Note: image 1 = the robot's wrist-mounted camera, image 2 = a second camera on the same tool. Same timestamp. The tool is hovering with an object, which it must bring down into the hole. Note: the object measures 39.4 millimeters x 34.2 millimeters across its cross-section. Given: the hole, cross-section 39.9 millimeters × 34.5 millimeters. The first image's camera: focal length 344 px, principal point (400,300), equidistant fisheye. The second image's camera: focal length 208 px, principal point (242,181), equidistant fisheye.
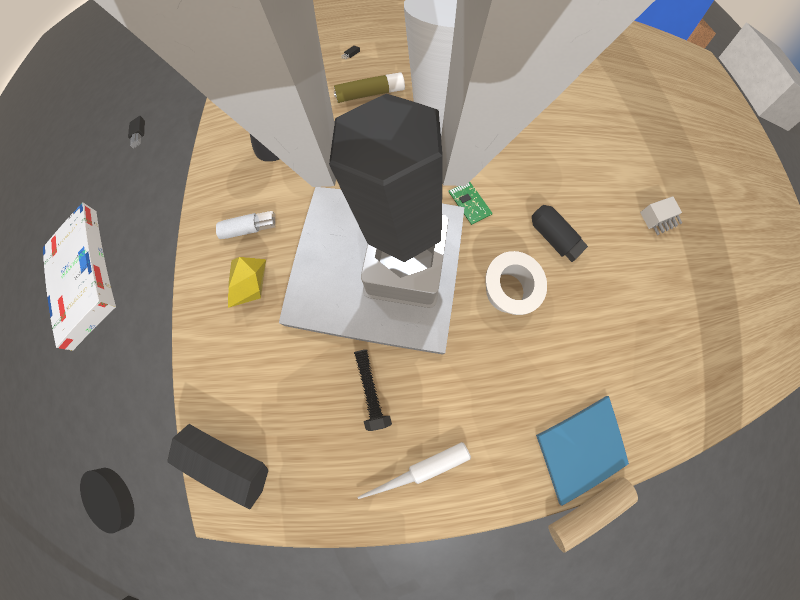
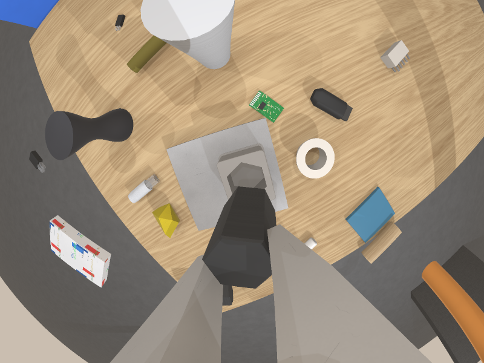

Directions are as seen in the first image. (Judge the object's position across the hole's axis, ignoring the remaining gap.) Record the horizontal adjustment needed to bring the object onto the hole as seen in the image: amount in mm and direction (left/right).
1.1 mm right
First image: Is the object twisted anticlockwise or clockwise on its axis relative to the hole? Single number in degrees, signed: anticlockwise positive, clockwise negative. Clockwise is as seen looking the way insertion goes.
9.7
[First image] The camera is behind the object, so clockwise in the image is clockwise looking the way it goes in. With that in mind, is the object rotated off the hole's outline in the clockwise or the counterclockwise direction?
It's rotated off in the counterclockwise direction.
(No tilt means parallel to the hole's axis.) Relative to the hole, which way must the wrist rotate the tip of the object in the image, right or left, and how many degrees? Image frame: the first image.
Left, 5.8 degrees
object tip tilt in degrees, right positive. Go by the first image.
5.8
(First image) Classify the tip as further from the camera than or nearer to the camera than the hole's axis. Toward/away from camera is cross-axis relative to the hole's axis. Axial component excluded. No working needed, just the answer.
Nearer
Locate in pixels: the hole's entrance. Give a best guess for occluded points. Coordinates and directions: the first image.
(405,246)
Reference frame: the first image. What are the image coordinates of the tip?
(404,224)
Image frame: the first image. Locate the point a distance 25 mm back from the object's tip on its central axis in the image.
(398,197)
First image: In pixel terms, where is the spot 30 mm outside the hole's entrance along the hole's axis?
(406,225)
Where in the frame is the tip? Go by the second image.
(249,207)
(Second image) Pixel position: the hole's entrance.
(246,181)
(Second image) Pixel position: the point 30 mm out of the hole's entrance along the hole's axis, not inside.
(247,192)
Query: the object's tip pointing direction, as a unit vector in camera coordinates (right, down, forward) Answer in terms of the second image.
[0.11, -0.34, 0.93]
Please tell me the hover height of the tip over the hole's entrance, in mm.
44.5
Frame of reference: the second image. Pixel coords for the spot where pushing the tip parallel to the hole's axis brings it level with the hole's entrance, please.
(248,188)
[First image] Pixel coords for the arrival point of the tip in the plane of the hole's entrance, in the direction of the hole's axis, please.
(403,257)
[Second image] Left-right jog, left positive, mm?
1.4 mm
